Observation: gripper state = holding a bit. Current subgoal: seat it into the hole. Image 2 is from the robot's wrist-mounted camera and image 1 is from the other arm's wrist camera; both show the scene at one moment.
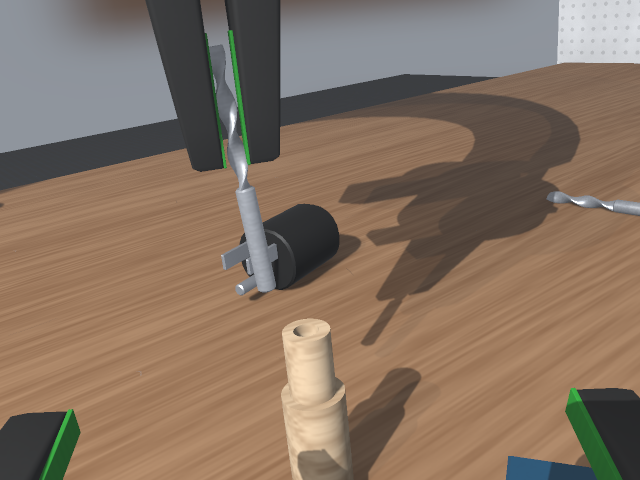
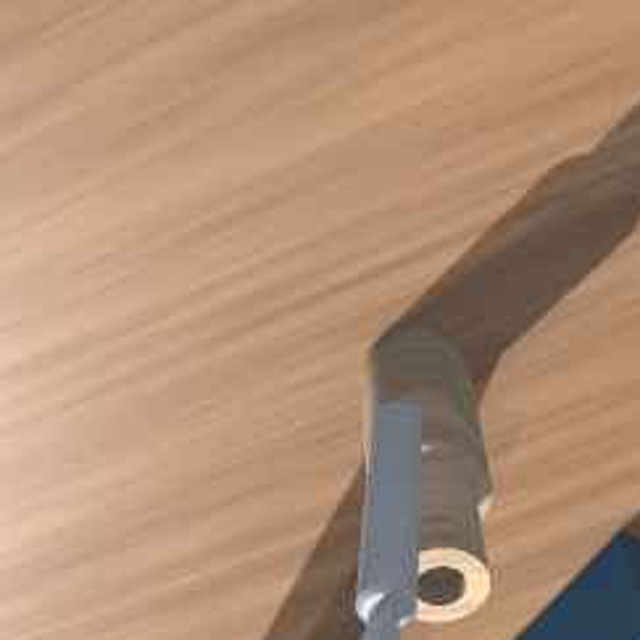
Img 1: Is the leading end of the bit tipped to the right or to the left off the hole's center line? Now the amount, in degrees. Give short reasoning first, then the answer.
Leading end at (267, 289)
50 mm back along its center line: (222, 89)
If it were straight, that would be at (240, 86)
The difference has a component of 17.8 px to the left
At about 4.49 px/mm, that's 17.8 / 4.49 = 4.0 mm
Its tail end leans asin(4.0 / 50) = 5° that way, so its leading end points to the right
Final answer: Right, 5°
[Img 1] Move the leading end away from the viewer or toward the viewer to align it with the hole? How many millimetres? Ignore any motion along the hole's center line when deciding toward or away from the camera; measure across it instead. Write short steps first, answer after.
Img 1: leading end at (267, 289), hole at (306, 330)
Img 2: leading end at (396, 420), hole at (440, 586)
Let g be the gap along the axis, d the offset away from img 1's camera, and s the offset to the right in img 1
s ≈ -7.8 mm
In img 1 it looks 11.3 mm out along the axis: 0.88 g + 0.48 d + 0.02 s = 11.3
In img 2 it looks -16.0 mm out along the axis: 0.68 g - 0.71 d + 0.18 s = -16.0
Solving: g = 1.2 mm, d = 21.7 mm
Final answer: Toward, 21.7 mm
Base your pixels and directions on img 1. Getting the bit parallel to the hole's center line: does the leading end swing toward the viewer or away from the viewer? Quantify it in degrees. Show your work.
Leading end at (267, 289)
50 mm back along its center line: (222, 89)
If it were straight, that would be at (240, 86)
The difference has a component of 0.4 px away from the viewer
At about 0.52 px/mm, that's 0.4 / 0.52 = 0.8 mm
Its tail end leans asin(0.8 / 50) = 1° that way, so its leading end points toward the viewer
Final answer: Away, 1°
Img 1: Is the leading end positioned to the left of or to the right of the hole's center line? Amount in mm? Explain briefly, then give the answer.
Leading end at (267, 289), hole at (306, 330)
Gap along the axis ≈ 1.2 mm
Pushed straight in, it lands at (267, 293)
Its miss has a component of 33.0 px to the left
Scale that way ≈ 4.25 px/mm
Offset = 33.0 / 4.25 = 7.8 mm
Final answer: Left, 7.8 mm
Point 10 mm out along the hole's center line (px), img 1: (301, 289)
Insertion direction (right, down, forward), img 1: [0.09, 0.94, 0.34]
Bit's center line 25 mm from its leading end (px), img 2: (387, 595)
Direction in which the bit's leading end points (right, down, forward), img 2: [0.05, -0.49, 0.87]
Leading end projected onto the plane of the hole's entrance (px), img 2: (396, 413)
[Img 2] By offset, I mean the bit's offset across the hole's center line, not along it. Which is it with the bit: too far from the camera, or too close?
Too close to the camera, 22.8 mm.
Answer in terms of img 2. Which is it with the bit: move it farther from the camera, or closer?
Move it farther from the camera, 22.8 mm.
